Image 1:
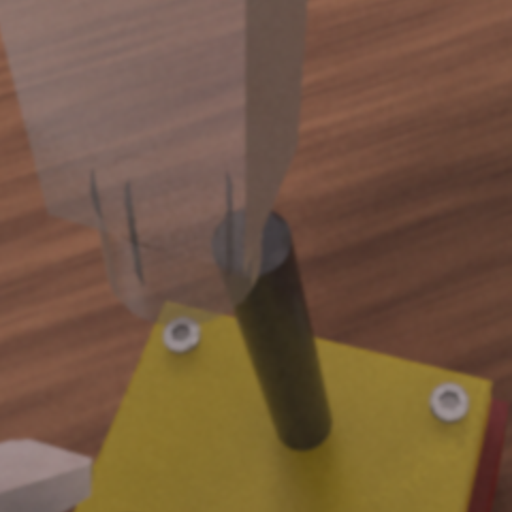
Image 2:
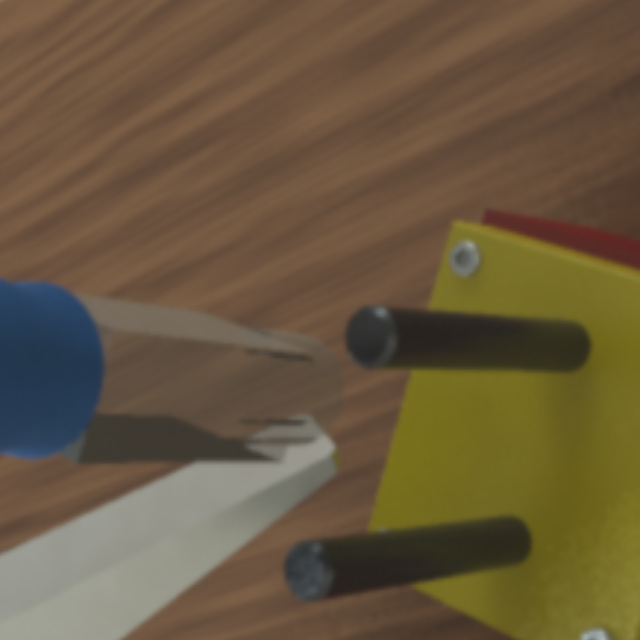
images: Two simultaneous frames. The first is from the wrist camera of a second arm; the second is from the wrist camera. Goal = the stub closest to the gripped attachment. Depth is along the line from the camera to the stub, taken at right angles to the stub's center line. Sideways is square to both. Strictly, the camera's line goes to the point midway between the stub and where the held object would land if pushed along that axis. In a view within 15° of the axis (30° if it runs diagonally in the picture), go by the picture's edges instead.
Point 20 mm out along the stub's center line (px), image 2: (272, 332)
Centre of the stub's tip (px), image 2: (366, 337)
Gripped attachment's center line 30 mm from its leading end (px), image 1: (167, 49)
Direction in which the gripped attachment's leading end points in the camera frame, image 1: [-0.09, 0.61, 0.78]
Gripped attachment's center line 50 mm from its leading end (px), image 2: (56, 371)
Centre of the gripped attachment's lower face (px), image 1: (184, 258)
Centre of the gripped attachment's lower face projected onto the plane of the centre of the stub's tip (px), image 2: (337, 390)

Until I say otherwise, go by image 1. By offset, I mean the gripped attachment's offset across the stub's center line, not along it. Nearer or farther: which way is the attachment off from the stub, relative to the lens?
Nearer

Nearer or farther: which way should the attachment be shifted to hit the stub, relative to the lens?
Farther
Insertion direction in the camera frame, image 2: [0.65, 0.00, 0.76]
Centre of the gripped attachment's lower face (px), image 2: (296, 390)
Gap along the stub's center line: 9 mm
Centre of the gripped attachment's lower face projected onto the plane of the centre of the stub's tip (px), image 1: (201, 300)

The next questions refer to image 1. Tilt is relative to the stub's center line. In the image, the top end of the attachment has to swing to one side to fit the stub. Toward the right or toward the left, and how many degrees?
Toward the left, 8.7°

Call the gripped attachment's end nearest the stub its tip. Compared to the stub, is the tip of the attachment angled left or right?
Left.
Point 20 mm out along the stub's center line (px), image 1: (219, 128)
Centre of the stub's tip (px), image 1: (250, 237)

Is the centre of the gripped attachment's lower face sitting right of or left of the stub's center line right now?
Left

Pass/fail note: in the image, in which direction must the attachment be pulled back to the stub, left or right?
Right

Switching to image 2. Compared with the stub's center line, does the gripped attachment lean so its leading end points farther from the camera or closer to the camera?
Farther
